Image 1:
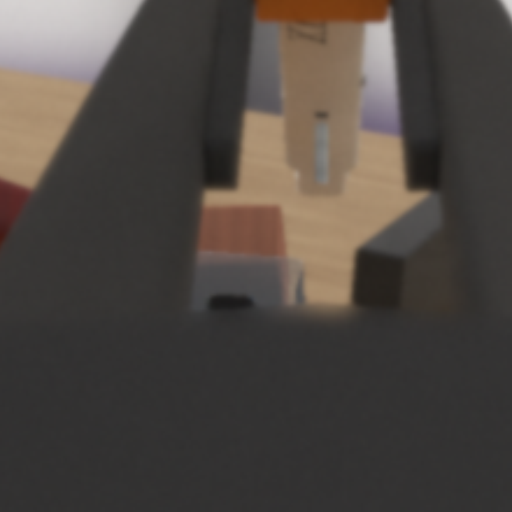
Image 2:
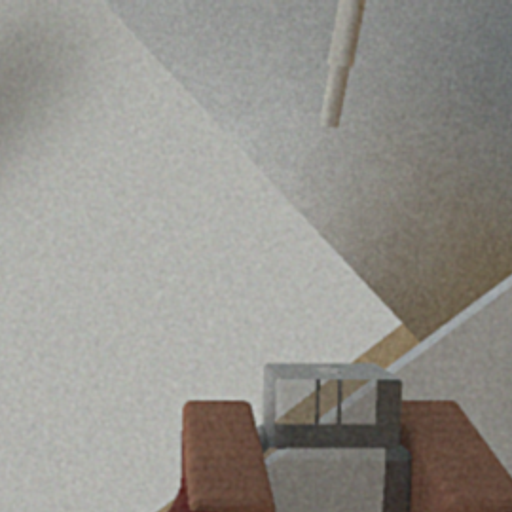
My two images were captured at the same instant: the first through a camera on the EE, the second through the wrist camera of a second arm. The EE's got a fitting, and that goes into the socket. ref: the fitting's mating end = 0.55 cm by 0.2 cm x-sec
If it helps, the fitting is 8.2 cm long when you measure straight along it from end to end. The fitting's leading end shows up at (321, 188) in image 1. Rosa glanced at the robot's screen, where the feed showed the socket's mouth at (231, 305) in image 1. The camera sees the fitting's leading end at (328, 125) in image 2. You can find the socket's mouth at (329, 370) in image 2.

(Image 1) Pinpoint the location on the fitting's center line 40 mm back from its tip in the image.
(322, 11)
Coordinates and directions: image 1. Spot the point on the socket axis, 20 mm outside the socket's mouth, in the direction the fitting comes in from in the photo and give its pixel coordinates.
(249, 227)
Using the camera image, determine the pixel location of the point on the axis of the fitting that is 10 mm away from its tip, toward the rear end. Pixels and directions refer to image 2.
(344, 42)
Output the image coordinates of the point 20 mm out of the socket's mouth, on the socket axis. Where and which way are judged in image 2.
(333, 206)
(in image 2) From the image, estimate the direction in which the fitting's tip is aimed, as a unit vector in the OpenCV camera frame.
[-0.15, 0.93, 0.33]
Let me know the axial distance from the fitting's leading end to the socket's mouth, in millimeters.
30.0 mm
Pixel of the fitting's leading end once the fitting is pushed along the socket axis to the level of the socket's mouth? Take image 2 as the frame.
(322, 364)
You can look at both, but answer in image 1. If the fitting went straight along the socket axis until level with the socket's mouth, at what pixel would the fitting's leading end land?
(285, 309)
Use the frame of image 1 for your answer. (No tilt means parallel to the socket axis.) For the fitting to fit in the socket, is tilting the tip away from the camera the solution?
No
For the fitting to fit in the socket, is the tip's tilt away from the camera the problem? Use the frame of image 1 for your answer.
Yes
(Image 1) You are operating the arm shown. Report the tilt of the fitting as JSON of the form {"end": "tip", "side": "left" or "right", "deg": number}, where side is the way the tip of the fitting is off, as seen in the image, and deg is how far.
{"end": "tip", "side": "right", "deg": 6.5}
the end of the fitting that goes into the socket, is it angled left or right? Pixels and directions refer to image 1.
right
